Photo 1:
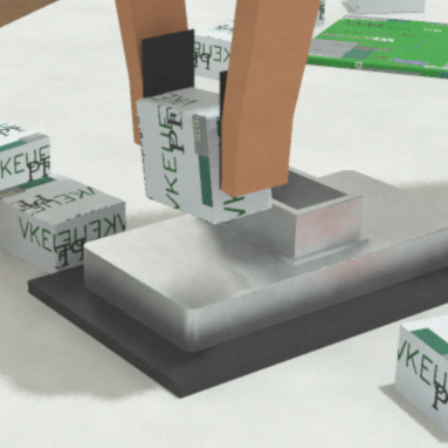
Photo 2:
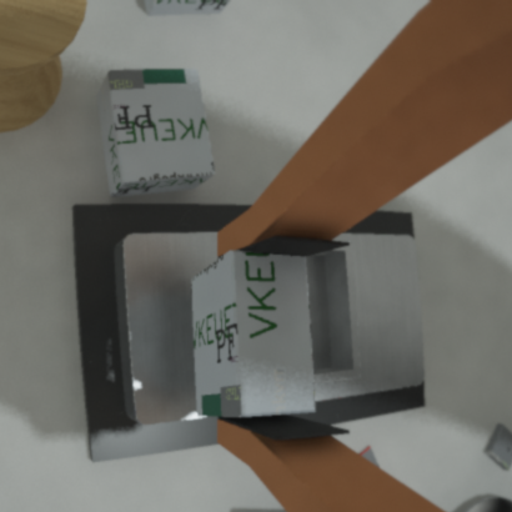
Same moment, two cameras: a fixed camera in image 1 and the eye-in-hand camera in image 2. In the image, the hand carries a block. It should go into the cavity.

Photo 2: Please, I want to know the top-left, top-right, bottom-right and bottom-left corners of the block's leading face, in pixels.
(192, 281), (253, 283), (260, 410), (198, 414)
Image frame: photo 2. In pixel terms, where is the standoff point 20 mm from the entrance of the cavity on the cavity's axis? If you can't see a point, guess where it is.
(361, 308)
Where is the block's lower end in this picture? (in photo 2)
(226, 346)
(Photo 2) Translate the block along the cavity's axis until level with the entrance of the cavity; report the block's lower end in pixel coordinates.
(220, 346)
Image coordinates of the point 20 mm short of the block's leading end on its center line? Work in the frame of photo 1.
(201, 137)
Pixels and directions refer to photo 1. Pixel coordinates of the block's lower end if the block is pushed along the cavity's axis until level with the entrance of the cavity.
(206, 217)
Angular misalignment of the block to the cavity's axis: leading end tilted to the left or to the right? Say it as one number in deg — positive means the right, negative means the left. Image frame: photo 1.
6
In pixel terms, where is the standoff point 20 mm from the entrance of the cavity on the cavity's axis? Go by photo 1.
(284, 123)
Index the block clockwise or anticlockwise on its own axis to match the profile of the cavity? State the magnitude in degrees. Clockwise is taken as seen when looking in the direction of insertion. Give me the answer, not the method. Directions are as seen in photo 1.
4 degrees anticlockwise
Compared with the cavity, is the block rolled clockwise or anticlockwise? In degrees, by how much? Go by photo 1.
4 degrees clockwise
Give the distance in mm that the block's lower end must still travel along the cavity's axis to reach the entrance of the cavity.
4.5 mm
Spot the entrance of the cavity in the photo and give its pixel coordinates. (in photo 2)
(323, 311)
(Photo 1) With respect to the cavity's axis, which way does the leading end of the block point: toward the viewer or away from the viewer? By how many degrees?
5 degrees toward
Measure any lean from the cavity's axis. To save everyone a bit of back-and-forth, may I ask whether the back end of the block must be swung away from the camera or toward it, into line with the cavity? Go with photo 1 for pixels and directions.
Toward
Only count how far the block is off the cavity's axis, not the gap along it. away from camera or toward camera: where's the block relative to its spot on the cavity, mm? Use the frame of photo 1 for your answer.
toward camera, 29.0 mm
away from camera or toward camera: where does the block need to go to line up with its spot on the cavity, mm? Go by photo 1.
away from camera, 29.0 mm
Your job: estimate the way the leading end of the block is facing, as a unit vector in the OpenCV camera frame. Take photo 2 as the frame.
[-0.37, 0.12, 0.92]
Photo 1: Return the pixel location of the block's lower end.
(206, 203)
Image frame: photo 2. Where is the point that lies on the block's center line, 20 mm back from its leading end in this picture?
(255, 337)
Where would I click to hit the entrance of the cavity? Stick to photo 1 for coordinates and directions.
(281, 184)
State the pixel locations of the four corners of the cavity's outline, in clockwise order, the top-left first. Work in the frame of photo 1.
(217, 173), (266, 160), (348, 194), (297, 210)
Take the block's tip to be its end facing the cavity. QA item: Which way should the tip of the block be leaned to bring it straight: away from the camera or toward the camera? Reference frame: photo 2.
The tip should be leaned 2° toward the camera.
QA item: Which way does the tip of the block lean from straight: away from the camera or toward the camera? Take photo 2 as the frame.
The tip leans 2° away from the camera.
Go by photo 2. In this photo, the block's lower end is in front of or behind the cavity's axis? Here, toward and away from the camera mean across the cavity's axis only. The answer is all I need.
in front
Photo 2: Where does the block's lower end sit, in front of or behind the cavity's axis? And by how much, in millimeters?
35.3 mm in front
